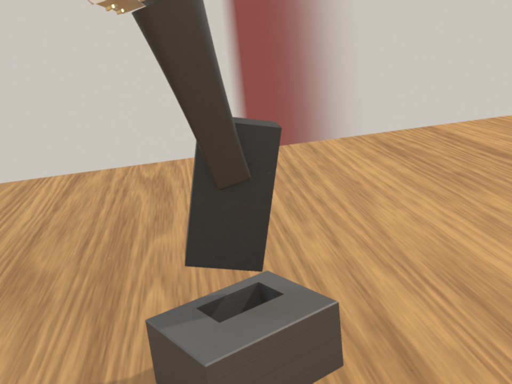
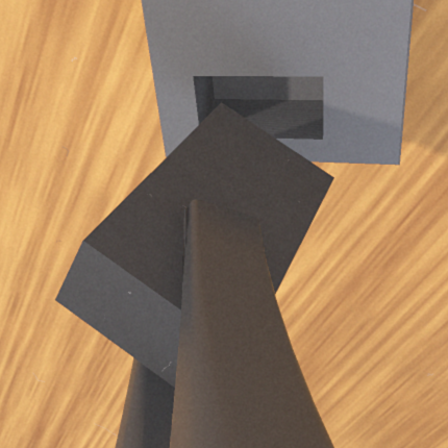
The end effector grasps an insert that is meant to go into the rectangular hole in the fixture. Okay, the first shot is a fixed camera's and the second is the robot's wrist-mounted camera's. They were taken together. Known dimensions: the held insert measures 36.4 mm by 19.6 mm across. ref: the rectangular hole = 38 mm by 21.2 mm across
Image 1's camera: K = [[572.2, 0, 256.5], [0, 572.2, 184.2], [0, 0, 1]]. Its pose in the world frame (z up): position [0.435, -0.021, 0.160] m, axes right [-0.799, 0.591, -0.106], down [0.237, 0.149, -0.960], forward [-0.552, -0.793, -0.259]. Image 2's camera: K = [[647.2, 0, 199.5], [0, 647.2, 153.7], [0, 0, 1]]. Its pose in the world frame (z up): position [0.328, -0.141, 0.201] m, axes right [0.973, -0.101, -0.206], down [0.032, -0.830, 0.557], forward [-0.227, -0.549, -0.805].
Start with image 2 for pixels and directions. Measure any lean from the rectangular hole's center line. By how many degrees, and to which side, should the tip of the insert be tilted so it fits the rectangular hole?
13° to the left
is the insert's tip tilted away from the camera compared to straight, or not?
yes
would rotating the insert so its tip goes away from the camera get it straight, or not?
no
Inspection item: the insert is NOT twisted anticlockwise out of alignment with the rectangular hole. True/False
True
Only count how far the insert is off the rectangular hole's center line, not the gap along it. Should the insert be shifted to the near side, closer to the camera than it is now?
Yes
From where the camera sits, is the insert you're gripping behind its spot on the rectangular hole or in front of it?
Behind
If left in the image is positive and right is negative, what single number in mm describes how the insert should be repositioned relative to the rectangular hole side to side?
+5 mm
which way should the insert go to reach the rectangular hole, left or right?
left
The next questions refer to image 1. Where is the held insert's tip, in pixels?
(222, 261)
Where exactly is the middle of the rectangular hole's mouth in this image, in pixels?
(240, 301)
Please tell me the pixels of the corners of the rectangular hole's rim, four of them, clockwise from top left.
(195, 308), (258, 281), (284, 294), (219, 323)
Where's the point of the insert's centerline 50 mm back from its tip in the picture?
(234, 160)
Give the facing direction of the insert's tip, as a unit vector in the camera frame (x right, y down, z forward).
[-0.12, 0.96, 0.24]
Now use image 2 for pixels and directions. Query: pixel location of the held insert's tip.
(260, 164)
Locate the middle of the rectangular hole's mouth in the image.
(258, 108)
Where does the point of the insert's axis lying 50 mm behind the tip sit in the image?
(184, 269)
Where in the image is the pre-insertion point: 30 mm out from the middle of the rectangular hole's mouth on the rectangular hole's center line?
(243, 165)
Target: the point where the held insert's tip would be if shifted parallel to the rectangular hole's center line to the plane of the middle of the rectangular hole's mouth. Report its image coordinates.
(269, 126)
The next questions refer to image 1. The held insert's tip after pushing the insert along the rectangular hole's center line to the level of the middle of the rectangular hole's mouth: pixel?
(227, 299)
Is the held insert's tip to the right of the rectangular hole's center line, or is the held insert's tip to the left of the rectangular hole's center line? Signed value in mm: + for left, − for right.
+6
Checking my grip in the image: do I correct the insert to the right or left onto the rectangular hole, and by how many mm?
Right, 6 mm
